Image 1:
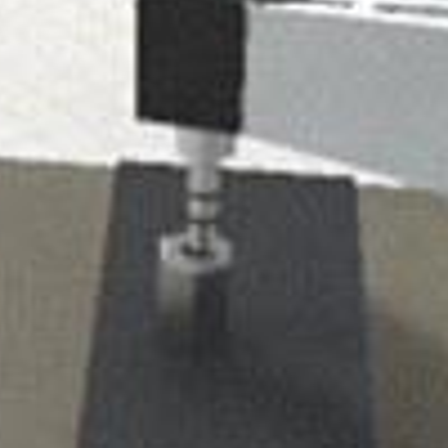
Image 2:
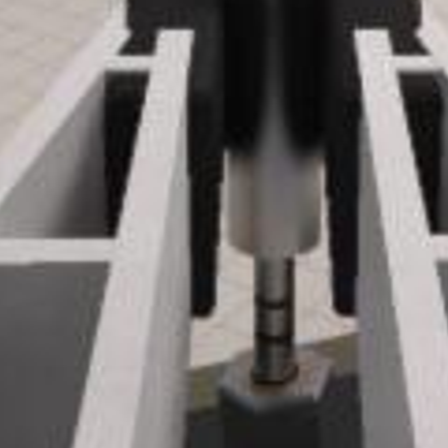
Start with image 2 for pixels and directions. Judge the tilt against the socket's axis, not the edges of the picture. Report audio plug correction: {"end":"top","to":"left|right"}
{"end":"top","to":"left"}
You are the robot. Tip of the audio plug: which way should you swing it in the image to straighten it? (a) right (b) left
a
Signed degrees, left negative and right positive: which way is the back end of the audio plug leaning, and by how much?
+5°
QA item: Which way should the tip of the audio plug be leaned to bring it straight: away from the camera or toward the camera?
The tip should be leaned 3° away from the camera.
